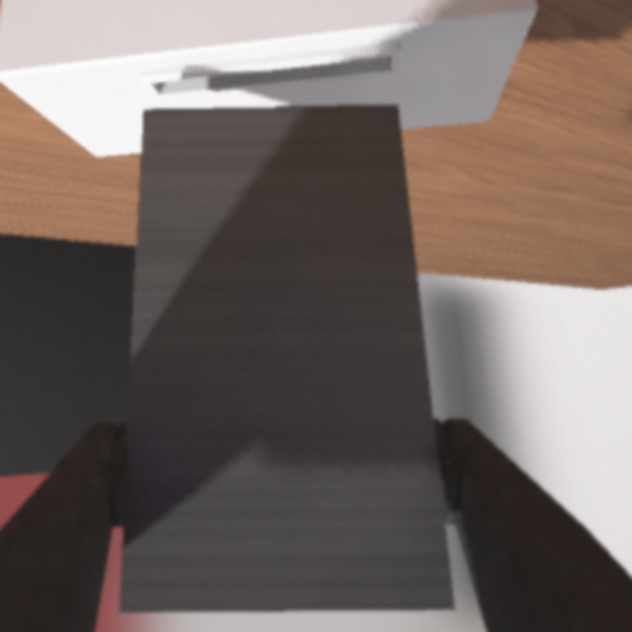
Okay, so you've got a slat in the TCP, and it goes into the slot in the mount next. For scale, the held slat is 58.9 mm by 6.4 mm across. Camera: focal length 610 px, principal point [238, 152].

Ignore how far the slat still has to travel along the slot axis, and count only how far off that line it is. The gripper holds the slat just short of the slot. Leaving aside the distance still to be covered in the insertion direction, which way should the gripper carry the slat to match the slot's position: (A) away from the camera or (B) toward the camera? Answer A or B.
A

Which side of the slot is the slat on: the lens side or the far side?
the lens side

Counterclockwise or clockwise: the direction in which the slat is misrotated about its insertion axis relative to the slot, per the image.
clockwise

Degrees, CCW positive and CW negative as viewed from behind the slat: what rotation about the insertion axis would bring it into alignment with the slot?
11°
